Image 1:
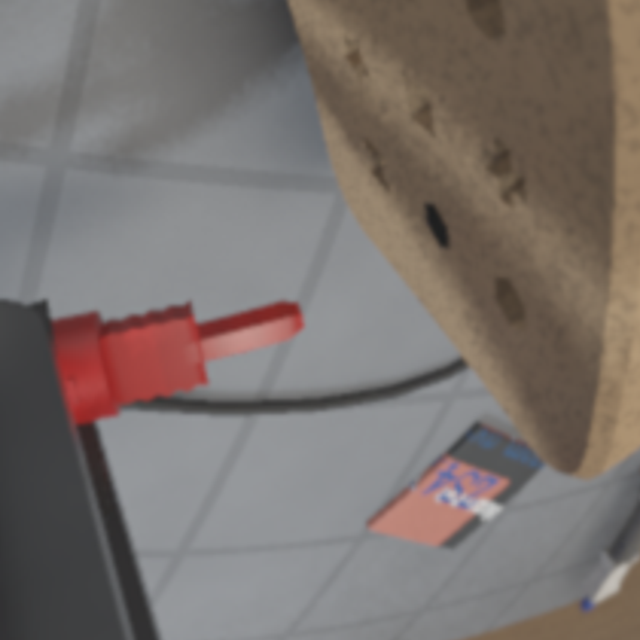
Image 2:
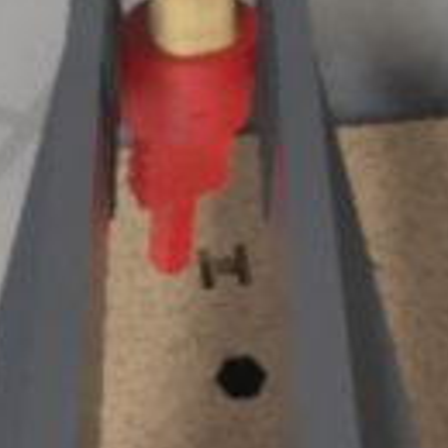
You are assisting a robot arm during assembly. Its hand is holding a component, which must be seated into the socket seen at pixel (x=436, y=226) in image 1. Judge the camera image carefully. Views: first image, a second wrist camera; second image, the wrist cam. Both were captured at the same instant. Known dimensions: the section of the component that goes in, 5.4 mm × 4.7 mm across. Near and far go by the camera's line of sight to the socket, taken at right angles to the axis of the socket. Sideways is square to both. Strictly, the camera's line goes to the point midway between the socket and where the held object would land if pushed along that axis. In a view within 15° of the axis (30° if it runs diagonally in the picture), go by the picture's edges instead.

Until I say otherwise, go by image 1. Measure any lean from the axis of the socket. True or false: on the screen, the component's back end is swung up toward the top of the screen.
True
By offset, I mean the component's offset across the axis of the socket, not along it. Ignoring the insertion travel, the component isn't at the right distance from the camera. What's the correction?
Bring it closer to the camera.
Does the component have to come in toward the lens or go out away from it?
in
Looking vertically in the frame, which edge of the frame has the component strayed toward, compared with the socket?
The bottom edge
